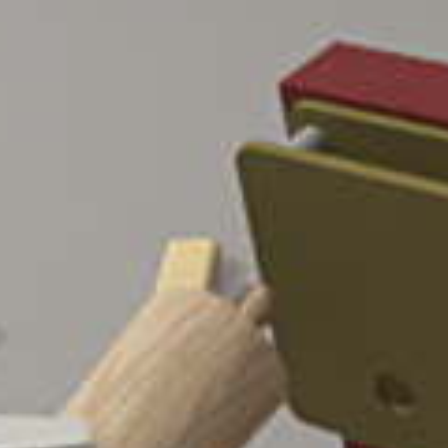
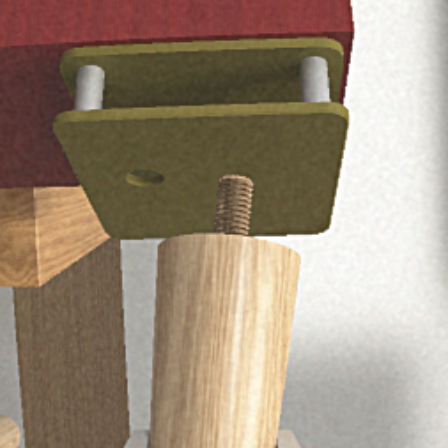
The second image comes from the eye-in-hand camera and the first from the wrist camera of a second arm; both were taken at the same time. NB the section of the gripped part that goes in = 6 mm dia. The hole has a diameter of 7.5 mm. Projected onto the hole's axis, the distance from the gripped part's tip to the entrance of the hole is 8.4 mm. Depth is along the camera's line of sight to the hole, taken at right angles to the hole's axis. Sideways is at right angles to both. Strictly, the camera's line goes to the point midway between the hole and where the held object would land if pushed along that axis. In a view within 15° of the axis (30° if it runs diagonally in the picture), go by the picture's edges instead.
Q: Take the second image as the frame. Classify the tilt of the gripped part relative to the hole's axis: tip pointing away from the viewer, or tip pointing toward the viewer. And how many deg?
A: 5 degrees toward
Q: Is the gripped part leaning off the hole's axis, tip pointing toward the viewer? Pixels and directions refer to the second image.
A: Yes
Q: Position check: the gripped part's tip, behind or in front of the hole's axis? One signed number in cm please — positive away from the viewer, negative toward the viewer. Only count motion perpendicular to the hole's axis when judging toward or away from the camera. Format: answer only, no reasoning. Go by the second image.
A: -1.74
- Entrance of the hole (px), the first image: (394, 393)
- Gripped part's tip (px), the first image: (262, 299)
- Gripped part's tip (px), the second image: (235, 181)
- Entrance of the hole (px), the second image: (144, 178)
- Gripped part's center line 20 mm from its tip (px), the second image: (225, 296)
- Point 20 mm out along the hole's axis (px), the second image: (141, 276)
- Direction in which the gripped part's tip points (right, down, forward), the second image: [0.09, -0.93, 0.36]
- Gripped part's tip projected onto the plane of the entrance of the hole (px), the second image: (234, 137)
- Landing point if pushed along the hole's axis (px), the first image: (295, 271)
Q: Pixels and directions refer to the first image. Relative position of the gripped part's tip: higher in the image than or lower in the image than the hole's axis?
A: Higher
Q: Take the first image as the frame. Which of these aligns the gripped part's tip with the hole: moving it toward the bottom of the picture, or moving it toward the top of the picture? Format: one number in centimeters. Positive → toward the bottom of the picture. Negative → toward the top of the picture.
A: +2.38
